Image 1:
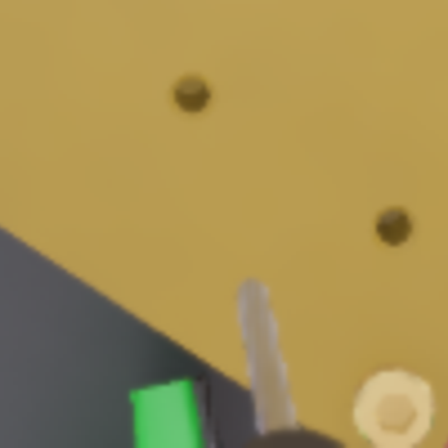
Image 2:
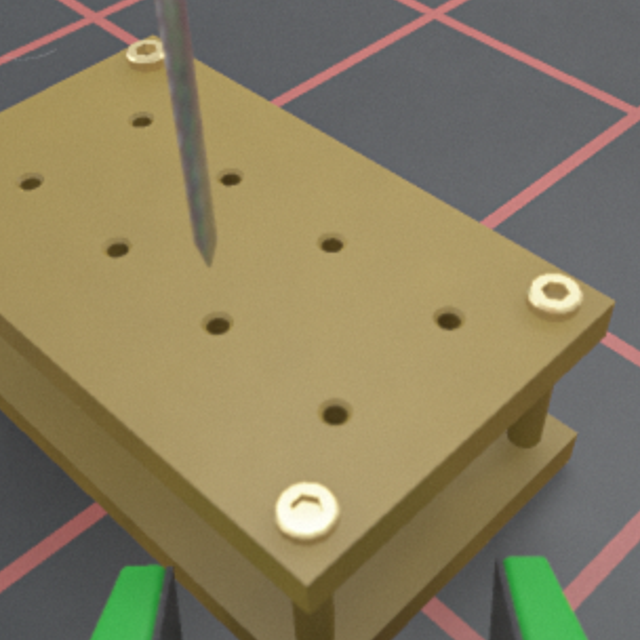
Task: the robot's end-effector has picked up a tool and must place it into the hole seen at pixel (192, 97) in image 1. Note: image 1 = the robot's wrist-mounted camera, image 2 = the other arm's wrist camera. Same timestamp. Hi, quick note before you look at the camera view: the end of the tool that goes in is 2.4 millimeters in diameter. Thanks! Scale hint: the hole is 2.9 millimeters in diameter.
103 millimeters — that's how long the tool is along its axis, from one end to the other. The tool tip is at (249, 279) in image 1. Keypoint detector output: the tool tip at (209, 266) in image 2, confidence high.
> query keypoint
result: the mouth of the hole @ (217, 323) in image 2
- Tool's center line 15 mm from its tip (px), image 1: (263, 352)
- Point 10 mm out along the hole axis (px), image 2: (208, 263)
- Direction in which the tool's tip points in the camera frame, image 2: [0.01, 0.66, 0.75]
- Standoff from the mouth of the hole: 18.2 mm
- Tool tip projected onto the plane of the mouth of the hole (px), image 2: (227, 380)
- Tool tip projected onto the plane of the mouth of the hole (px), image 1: (235, 203)
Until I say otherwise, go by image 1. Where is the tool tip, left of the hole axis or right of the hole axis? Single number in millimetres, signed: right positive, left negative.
+2.1
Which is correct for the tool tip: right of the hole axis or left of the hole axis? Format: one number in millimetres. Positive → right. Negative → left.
+2.1
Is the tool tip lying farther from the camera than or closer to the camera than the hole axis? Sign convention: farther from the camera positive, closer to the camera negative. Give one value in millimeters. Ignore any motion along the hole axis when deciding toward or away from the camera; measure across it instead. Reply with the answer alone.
+9.2
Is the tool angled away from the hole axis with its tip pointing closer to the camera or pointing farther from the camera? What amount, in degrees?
1° farther
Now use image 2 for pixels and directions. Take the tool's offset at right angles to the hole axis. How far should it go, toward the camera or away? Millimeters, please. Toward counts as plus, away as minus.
-9.4 mm
